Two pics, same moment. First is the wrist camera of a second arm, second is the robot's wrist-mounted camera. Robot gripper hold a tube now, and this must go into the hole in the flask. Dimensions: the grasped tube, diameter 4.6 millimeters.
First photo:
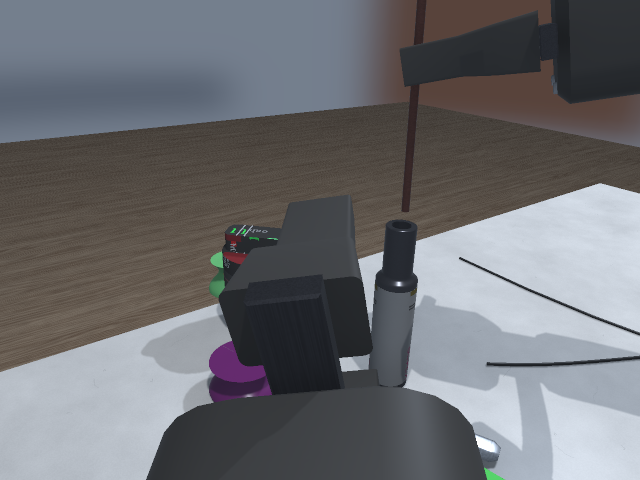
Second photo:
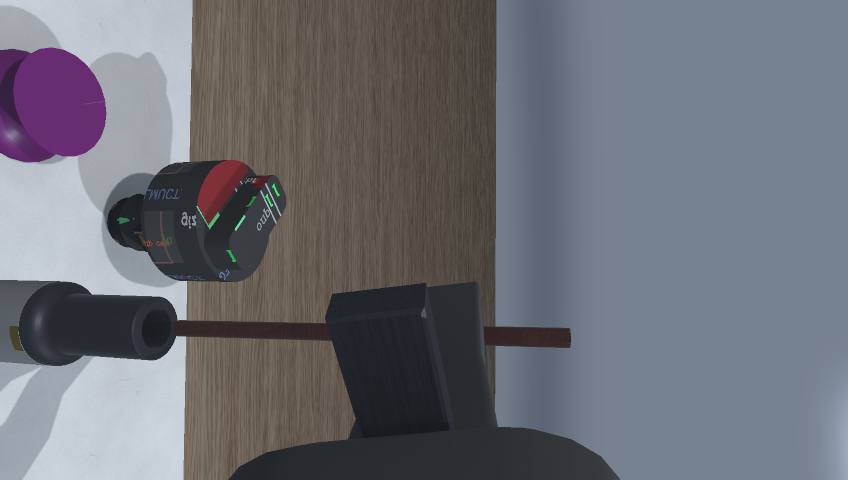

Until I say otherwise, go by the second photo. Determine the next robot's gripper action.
It's lined up and straight, so slide it straight in.
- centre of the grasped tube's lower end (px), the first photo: (405, 210)
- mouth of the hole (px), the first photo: (401, 225)
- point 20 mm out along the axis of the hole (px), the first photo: (404, 192)
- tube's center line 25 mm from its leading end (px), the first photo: (408, 168)
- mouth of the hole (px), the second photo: (156, 328)
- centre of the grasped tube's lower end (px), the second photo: (179, 328)
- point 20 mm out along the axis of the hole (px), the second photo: (214, 331)
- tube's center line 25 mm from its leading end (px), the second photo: (255, 330)
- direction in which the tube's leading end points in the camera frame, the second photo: [-0.95, 0.02, 0.32]
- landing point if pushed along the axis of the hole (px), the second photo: (150, 326)
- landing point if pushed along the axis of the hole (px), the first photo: (403, 226)
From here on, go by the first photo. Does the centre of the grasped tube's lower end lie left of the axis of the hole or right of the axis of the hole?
right
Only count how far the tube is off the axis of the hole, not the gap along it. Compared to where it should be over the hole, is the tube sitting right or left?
right
